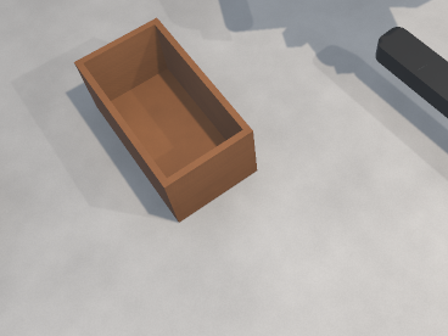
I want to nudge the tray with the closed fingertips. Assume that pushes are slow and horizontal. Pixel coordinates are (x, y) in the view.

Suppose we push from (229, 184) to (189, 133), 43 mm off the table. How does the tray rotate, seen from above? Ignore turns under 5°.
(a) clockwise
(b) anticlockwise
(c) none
c
